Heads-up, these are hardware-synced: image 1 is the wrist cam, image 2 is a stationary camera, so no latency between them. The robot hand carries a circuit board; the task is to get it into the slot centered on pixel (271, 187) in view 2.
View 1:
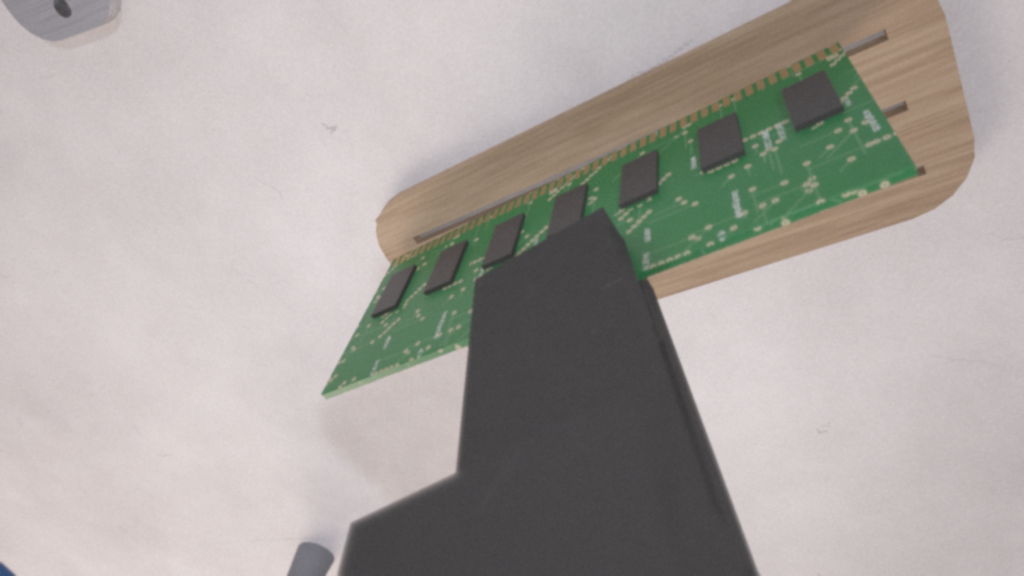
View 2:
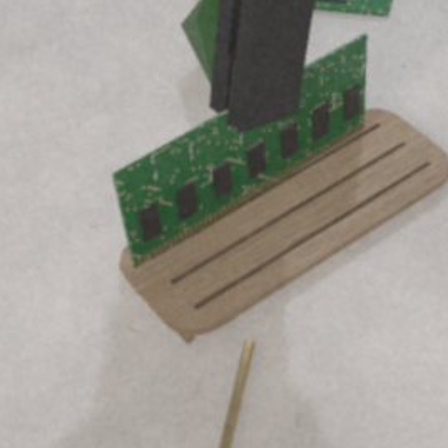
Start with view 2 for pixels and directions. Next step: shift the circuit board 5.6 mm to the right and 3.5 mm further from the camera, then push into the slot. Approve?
Not yet. Turn the circuit board 2 degrees clockwise, as seen from its rear end. Then make that move, and guide it straight in.
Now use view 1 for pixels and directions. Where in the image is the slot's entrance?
(609, 155)
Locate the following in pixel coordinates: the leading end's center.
(578, 172)
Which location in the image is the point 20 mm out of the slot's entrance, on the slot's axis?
(599, 206)
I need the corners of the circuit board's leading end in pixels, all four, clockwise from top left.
(401, 255), (821, 49), (824, 57), (405, 260)
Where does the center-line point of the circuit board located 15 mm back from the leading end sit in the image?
(570, 212)
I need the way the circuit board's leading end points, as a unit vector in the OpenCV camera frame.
[0.18, -0.62, 0.77]
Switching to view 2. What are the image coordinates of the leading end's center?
(255, 193)
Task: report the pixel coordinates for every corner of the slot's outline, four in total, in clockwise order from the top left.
(153, 253), (374, 125), (377, 128), (156, 257)
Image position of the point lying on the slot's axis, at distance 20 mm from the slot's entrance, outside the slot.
(267, 145)
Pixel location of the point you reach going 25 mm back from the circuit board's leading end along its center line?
(251, 140)
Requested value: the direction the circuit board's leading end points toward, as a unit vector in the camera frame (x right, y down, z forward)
[-0.01, 0.66, 0.75]
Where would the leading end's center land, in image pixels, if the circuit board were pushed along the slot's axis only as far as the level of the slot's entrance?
(256, 196)
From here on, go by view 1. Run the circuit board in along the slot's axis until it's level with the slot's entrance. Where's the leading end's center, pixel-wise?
(579, 168)
